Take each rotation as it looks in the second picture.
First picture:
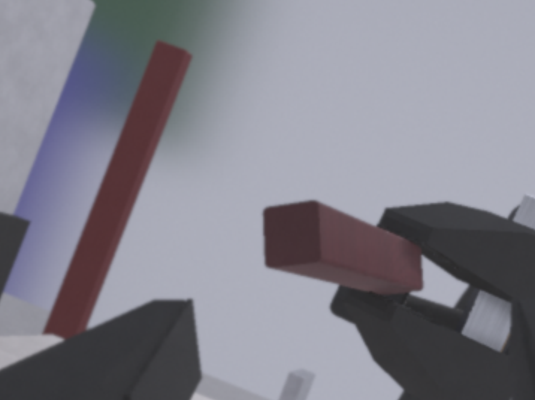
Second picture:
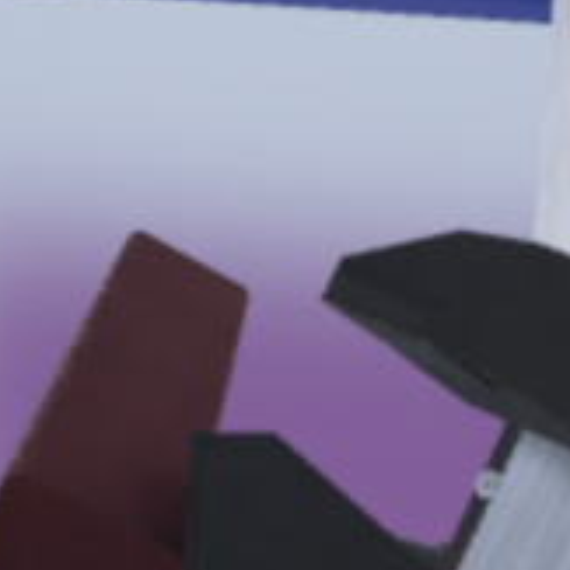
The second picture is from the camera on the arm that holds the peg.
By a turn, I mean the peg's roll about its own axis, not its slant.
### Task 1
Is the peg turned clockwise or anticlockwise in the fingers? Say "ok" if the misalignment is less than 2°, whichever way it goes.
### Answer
clockwise
